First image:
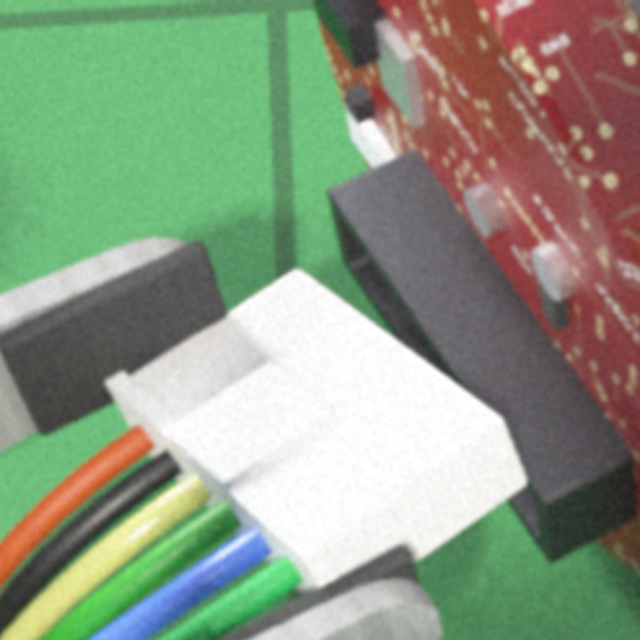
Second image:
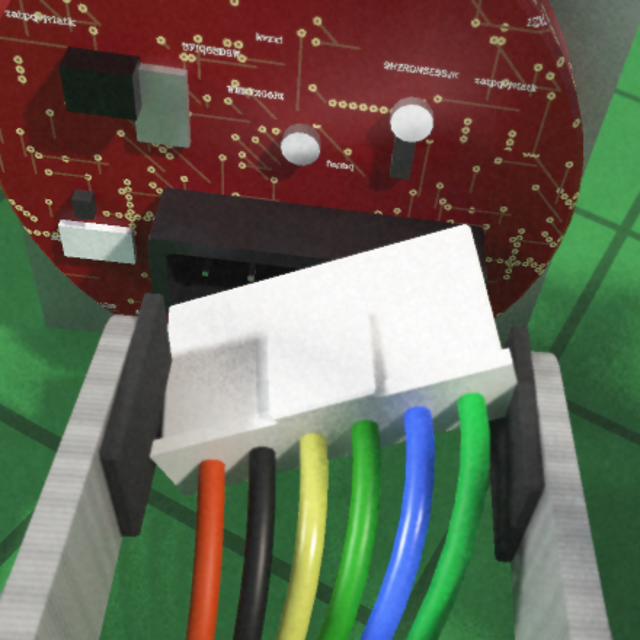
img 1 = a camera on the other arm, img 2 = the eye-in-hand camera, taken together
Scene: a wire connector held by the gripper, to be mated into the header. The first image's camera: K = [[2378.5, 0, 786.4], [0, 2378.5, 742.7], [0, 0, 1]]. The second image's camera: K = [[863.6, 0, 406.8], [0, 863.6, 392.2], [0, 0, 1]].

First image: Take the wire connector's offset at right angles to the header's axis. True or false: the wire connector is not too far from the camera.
True

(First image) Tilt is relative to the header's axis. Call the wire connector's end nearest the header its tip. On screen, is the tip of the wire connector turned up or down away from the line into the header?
up

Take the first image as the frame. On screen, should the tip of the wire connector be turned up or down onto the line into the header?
down

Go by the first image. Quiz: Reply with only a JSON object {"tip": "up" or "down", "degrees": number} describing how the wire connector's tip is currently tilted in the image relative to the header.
{"tip": "up", "degrees": 6}

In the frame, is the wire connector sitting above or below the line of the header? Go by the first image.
Above

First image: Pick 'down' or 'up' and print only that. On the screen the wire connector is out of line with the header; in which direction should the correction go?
down

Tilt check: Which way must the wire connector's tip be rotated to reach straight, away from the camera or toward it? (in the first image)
The tip must be rotated 4° toward the camera.
